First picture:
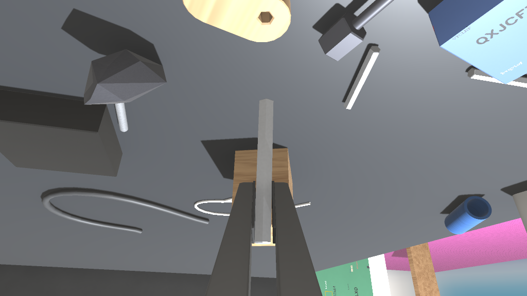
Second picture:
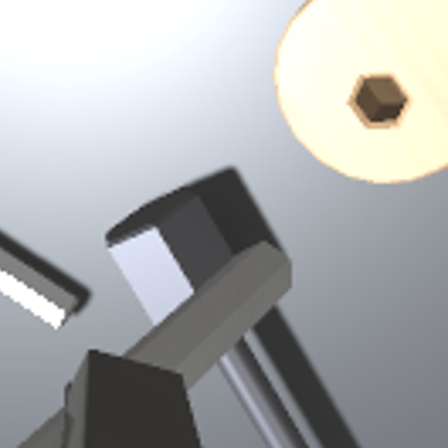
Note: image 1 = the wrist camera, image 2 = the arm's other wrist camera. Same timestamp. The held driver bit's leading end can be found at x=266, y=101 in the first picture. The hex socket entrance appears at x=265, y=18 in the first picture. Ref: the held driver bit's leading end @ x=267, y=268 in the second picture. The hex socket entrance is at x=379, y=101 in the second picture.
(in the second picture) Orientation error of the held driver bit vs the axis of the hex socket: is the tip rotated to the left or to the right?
Right

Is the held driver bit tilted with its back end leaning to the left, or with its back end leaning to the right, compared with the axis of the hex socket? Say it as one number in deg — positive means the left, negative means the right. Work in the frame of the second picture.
6

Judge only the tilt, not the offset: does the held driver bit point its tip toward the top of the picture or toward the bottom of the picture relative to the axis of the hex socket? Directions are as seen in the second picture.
Down

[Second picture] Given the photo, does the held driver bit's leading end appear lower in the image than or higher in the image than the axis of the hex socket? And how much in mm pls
Lower, 0.5 mm
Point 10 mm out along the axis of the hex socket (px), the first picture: x=265, y=37
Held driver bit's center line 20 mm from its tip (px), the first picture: x=264, y=163
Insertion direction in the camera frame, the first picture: [0.01, -0.87, 0.48]
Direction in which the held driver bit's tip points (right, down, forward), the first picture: [0.03, -0.93, 0.37]
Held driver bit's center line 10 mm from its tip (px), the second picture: x=213, y=318
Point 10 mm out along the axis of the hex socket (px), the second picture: x=356, y=136
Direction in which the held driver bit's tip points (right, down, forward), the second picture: [0.48, -0.34, 0.81]
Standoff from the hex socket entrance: 37.5 mm
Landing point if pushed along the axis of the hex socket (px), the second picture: x=374, y=105
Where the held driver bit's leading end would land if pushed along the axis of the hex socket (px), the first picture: x=267, y=18

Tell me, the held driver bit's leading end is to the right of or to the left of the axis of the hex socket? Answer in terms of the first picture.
Right

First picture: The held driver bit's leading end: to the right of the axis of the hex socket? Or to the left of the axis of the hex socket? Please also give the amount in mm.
Right, 0.7 mm
